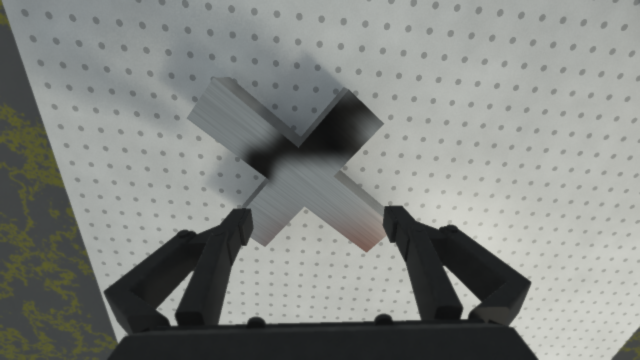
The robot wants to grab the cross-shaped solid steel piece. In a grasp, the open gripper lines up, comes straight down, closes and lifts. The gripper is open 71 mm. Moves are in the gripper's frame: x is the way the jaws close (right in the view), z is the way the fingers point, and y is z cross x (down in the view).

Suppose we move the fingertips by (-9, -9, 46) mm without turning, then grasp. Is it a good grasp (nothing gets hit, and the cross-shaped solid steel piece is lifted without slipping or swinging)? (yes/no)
yes

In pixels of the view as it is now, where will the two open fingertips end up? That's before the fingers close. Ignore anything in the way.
(253, 172) and (354, 170)

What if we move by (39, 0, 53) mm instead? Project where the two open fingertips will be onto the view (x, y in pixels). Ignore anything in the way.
(322, 178) and (418, 177)

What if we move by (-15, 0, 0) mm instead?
(225, 218) and (356, 216)
